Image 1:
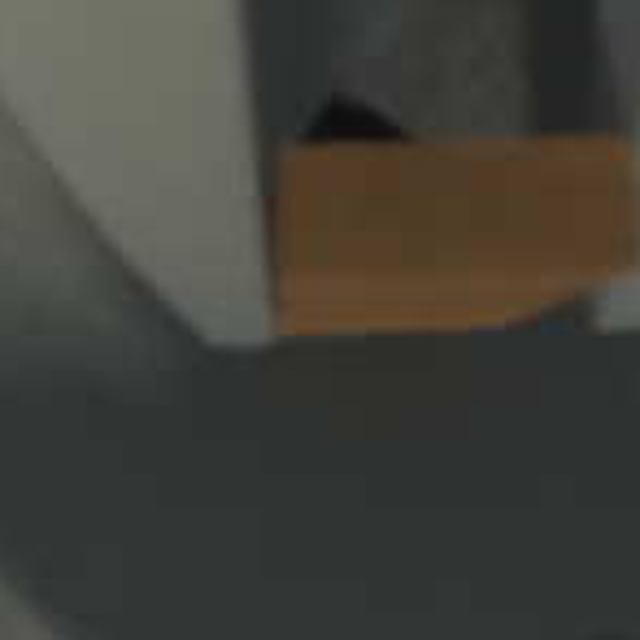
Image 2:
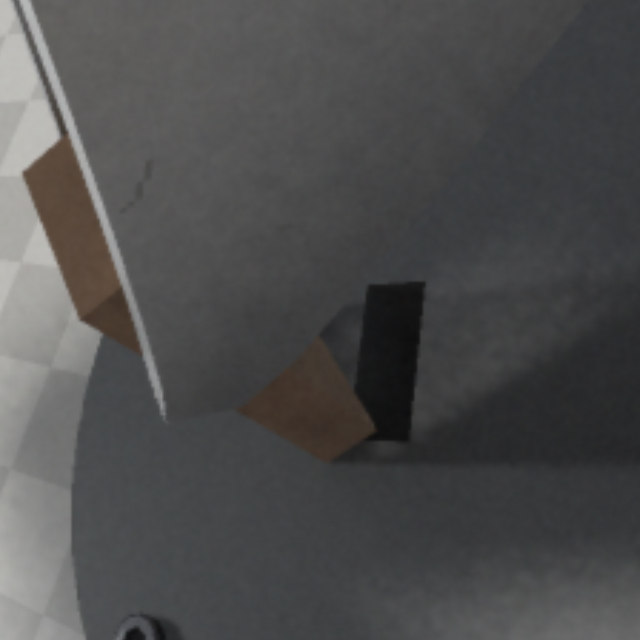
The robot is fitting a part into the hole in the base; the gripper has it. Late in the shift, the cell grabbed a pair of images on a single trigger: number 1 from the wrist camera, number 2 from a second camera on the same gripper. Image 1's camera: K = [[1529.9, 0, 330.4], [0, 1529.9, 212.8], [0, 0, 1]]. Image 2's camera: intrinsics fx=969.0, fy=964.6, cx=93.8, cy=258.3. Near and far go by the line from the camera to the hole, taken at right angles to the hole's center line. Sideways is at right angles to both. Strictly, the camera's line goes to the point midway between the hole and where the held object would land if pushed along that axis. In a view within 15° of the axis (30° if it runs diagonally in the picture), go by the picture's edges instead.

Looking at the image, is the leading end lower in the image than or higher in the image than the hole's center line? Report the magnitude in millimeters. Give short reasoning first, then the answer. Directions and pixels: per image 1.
Leading end at (381, 288), hole at (410, 184)
Gap along the axis ≈ 0.5 mm
Pushed straight in, it lands at (381, 289)
Its miss has a component of 104.7 px toward the bottom of the picture
Scale that way ≈ 14.26 px/mm
Offset = 104.7 / 14.26 = 7.3 mm
Final answer: 7.3 mm lower

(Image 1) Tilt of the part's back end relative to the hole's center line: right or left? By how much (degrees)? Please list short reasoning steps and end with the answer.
Leading end at (381, 288)
30 mm back along its center line: (437, 231)
If it were straight, that would be at (413, 233)
The difference has a component of 24.3 px right
At about 20.15 px/mm, that's 24.3 / 20.15 = 1.2 mm
Its back end leans asin(1.2 / 30) = 2° that way, so its leading end points left
Final answer: 2 degrees right

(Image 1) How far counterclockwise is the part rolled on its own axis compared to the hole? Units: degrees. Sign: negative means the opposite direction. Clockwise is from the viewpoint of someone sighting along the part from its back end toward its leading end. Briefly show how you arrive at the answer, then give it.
Across its leading end, its midline runs from (379, 246) to (383, 331)
Matched to the hole, that would run from (405, 254) to (358, 323)
So it's rolled about 36° counterclockwise
Final answer: 36
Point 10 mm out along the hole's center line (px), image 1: (421, 159)
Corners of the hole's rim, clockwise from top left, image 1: (338, 85), (531, 214), (483, 285), (289, 155)
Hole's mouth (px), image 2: (387, 359)
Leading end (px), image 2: (313, 381)
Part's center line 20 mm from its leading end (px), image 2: (209, 308)
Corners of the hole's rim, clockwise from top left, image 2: (367, 285), (425, 280), (409, 442), (347, 439)
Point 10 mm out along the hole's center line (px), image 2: (340, 319)
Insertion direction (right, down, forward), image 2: [0.62, 0.43, 0.66]
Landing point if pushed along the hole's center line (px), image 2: (316, 383)

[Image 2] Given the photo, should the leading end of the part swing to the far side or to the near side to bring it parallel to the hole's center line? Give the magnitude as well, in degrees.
2 degrees to the near side

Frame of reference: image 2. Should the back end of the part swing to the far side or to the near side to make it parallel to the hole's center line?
Far side
